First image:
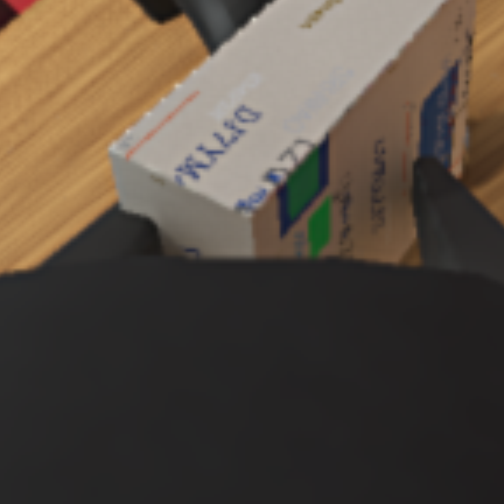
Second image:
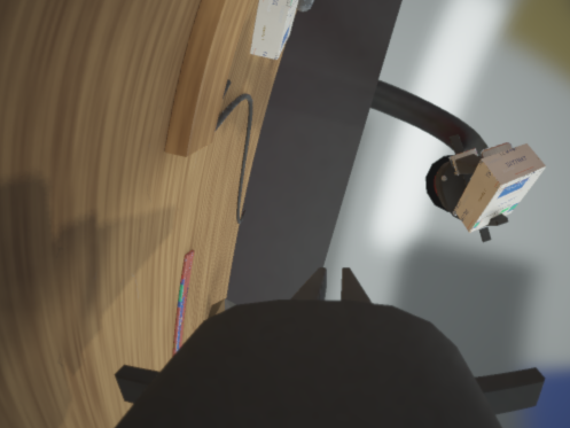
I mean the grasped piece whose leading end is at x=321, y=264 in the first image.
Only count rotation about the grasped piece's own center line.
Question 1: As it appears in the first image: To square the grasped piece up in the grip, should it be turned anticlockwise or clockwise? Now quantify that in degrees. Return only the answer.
anticlockwise, 32°
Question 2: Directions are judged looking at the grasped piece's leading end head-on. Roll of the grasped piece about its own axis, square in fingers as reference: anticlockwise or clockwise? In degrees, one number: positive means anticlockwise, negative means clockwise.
32
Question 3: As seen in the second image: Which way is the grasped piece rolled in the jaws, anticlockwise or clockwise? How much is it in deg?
anticlockwise, 32°
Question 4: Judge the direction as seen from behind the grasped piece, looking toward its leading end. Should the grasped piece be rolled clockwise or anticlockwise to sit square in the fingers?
anticlockwise
